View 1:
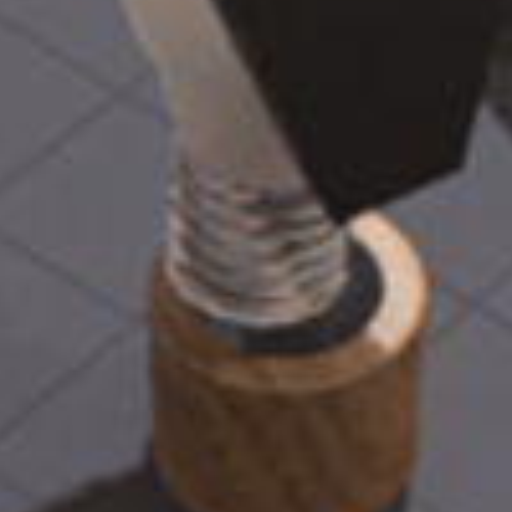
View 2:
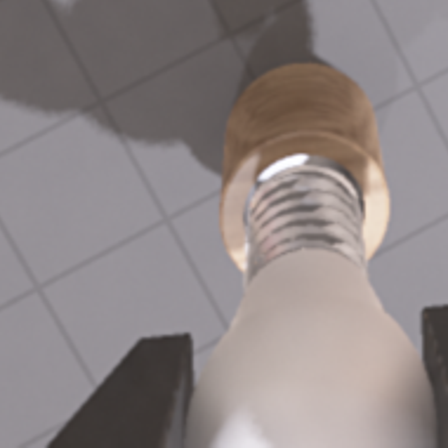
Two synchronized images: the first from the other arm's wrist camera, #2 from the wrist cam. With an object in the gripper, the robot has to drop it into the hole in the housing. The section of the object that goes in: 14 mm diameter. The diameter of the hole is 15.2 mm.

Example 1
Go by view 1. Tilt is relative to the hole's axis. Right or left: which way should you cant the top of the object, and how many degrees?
Left, 5 degrees

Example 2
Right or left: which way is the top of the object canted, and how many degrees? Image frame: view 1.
Right, 5 degrees

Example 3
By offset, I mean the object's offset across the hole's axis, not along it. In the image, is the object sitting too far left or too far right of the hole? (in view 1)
Left

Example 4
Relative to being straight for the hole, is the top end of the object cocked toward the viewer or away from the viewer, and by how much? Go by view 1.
Away from the viewer, 2°

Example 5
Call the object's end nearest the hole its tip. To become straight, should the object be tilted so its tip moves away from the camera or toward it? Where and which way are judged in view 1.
It should be tilted so its tip moves away from the camera.

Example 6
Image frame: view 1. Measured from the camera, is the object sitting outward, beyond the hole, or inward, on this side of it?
Inward
